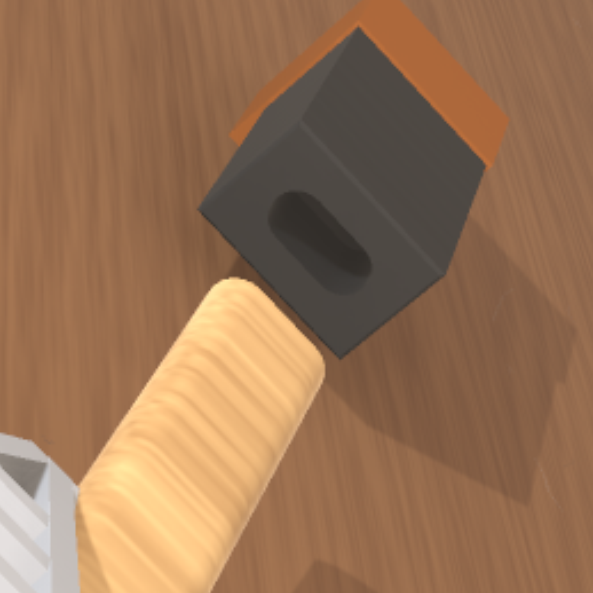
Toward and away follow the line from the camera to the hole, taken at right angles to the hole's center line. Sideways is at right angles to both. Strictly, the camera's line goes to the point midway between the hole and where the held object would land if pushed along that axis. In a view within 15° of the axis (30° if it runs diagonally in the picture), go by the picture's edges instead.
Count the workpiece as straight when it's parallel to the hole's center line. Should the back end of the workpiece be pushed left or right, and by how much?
Right, 2°
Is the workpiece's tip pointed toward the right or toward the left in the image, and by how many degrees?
Toward the right, 2°
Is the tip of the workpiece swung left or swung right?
It's swung right.
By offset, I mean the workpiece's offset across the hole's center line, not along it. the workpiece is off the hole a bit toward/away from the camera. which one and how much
toward, 8.2 mm
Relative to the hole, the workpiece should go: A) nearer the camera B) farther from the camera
B
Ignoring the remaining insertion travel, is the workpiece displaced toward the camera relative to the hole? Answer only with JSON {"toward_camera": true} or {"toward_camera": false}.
{"toward_camera": true}
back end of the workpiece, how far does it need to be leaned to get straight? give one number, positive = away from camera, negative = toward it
-5°
